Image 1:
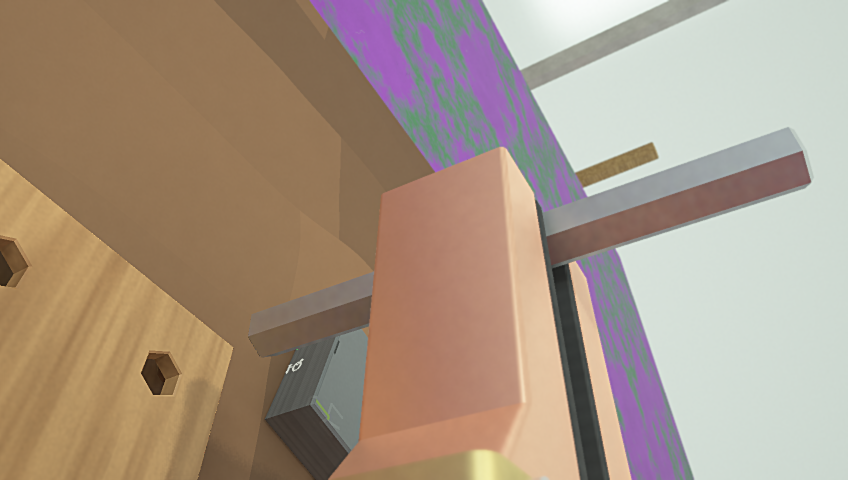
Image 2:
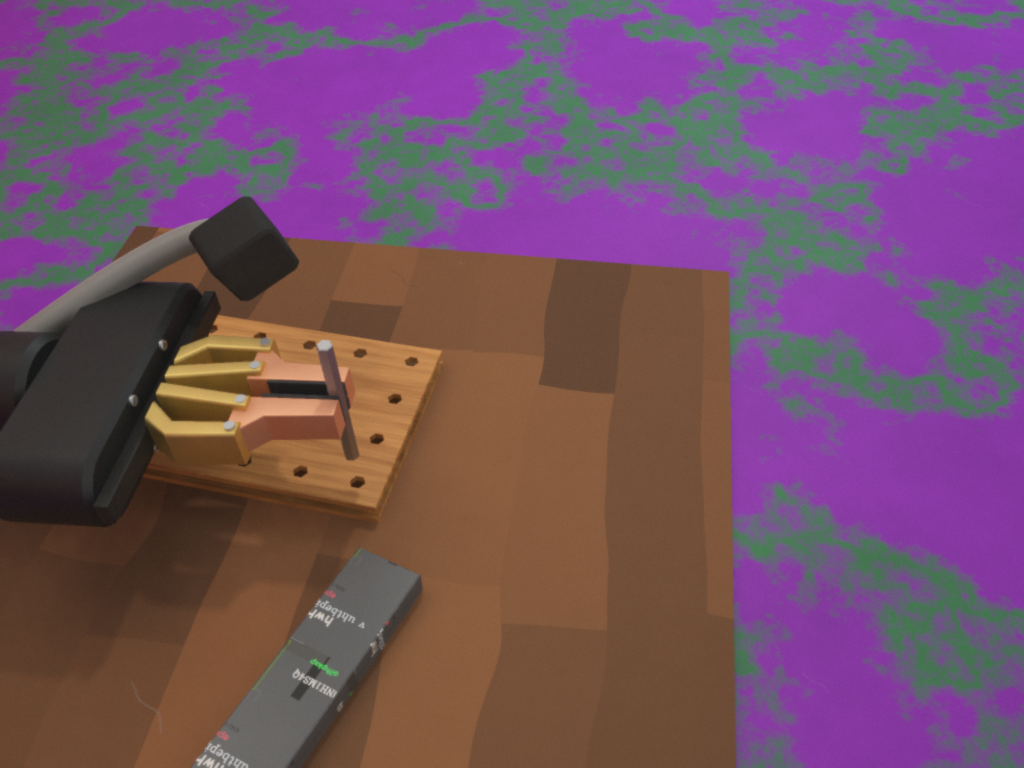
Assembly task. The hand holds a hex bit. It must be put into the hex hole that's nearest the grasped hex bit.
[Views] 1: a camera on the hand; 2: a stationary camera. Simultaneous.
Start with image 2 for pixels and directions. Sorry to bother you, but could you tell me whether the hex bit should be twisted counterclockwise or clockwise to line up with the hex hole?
Clockwise

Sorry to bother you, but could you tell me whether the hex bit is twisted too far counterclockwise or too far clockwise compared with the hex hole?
Counterclockwise

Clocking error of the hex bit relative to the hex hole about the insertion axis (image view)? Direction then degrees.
CCW 7.3 deg

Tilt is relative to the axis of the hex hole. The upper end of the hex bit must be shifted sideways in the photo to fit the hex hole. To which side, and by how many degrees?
Right, 1.7°

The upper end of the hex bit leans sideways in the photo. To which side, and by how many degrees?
Left, 1.7°

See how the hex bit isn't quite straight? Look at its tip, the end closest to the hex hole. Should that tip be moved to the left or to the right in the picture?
Left
